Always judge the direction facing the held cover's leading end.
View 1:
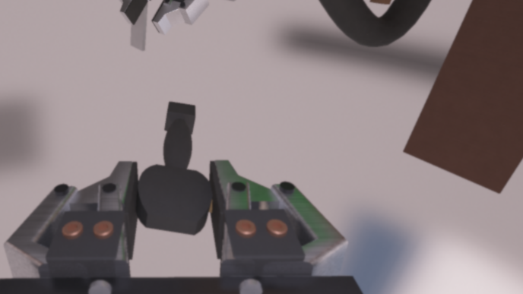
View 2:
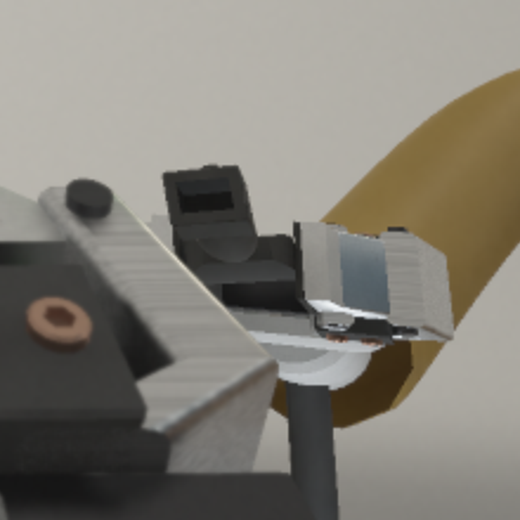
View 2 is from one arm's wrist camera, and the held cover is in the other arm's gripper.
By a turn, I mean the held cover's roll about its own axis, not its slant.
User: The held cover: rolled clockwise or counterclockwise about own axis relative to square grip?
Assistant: Counterclockwise
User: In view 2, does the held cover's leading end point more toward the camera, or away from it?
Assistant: Toward
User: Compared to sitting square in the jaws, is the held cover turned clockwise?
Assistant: No
